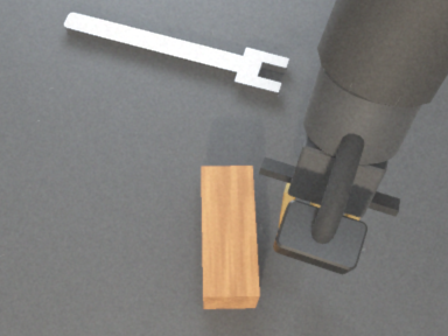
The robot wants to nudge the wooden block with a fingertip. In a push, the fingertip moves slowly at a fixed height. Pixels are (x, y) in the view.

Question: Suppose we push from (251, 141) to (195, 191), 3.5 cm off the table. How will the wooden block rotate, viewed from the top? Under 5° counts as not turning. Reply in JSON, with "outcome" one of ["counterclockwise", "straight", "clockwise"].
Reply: {"outcome": "counterclockwise"}
